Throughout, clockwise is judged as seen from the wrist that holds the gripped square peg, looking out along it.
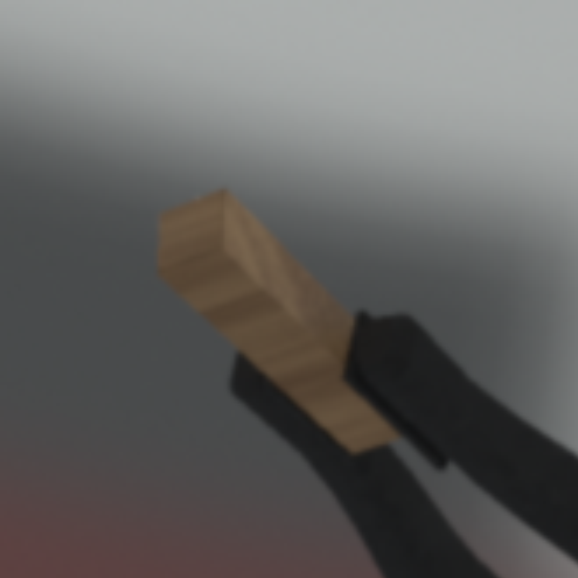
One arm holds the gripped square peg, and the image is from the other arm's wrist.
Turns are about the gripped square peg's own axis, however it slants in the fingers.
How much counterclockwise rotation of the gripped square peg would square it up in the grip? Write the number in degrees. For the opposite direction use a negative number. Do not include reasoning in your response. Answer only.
+14
